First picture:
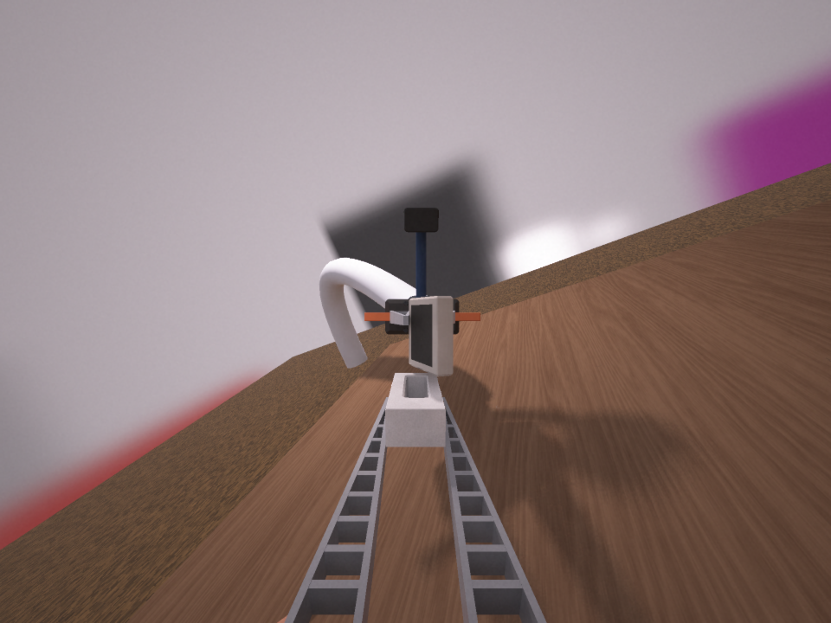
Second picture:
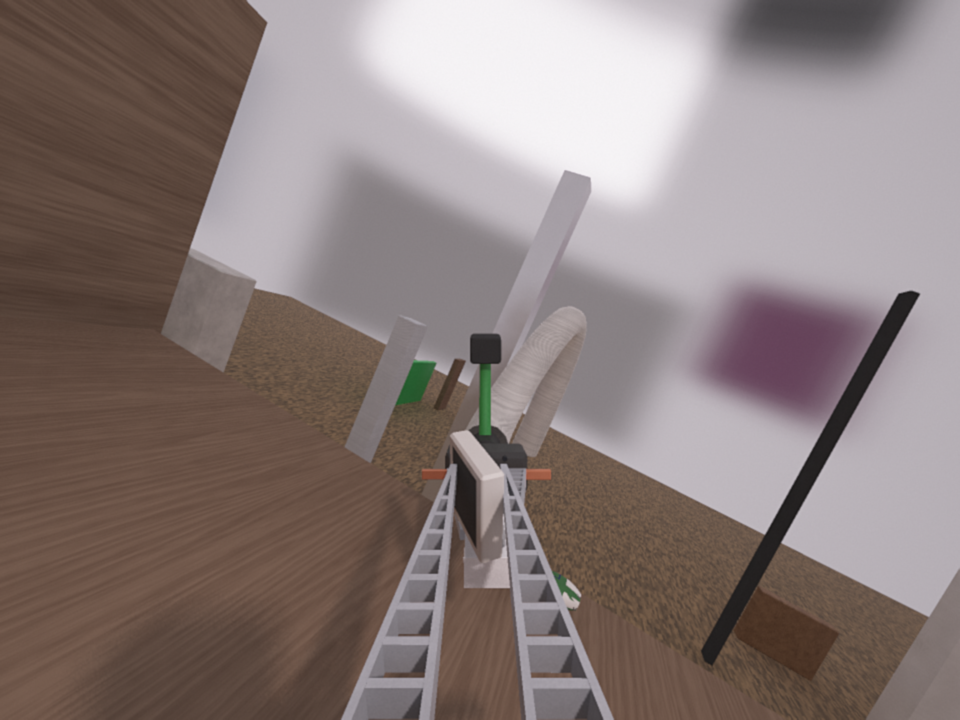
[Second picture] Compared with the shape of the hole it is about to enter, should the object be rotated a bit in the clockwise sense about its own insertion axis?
Yes
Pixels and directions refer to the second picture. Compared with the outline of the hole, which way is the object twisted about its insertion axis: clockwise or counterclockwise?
It's twisted counterclockwise.
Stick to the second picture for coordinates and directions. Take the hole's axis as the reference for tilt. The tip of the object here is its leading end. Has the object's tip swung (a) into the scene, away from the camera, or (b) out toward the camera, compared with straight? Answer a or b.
a
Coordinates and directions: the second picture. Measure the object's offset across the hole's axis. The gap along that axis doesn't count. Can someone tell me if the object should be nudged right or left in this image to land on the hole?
It should be nudged right.
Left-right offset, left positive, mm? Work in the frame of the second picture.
9 mm
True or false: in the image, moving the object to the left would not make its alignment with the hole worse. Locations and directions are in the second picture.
False
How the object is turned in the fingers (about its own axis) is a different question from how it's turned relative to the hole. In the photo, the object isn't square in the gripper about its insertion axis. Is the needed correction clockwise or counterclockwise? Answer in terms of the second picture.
Clockwise
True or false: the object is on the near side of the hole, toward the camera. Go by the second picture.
True
